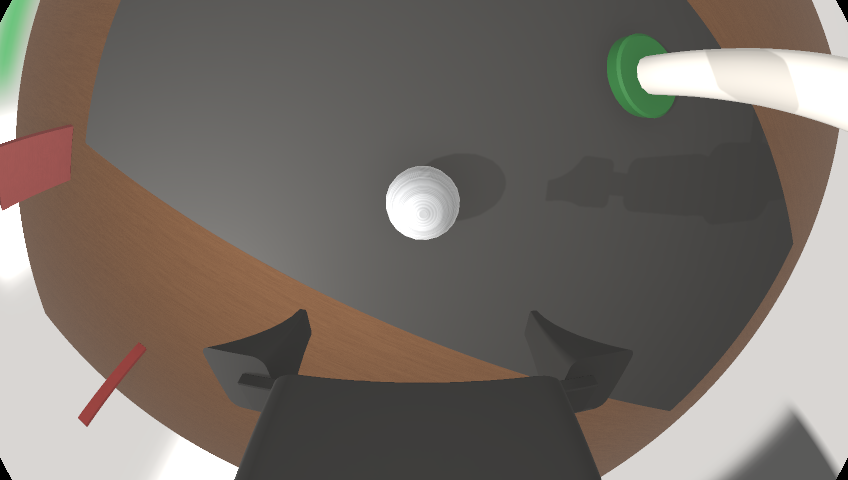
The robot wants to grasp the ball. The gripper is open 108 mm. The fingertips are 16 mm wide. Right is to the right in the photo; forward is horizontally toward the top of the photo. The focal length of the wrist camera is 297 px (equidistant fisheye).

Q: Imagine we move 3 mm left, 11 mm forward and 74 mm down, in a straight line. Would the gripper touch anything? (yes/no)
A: no
